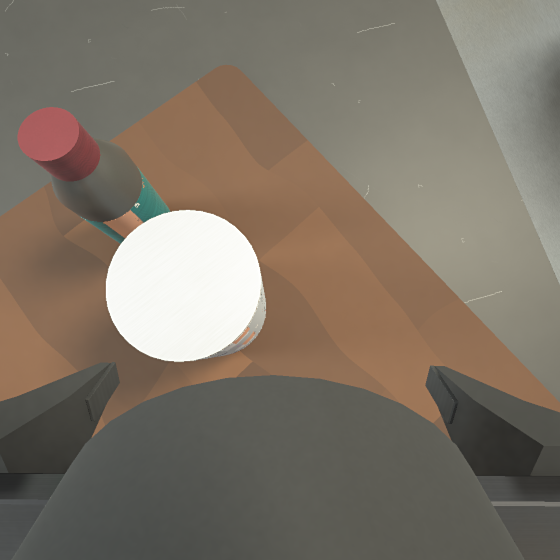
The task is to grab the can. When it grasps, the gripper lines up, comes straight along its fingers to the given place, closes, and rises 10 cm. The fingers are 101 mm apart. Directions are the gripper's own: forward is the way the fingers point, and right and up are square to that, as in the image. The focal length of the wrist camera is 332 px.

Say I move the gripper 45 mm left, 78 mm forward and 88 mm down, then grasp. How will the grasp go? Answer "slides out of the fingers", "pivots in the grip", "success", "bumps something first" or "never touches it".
never touches it
